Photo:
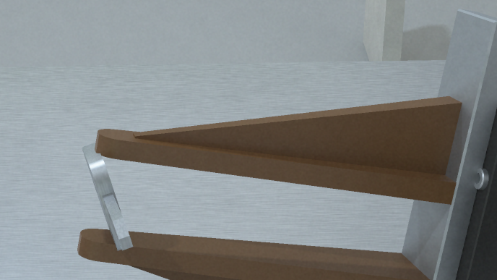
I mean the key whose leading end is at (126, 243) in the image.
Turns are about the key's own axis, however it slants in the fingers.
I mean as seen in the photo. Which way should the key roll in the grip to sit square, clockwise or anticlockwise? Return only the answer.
clockwise
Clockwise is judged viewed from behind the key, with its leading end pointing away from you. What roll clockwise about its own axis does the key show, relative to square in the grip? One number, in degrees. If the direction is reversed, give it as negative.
+27
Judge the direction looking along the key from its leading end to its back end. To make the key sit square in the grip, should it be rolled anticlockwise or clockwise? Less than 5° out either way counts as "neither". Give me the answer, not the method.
clockwise
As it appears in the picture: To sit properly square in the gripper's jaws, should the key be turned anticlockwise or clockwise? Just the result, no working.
clockwise
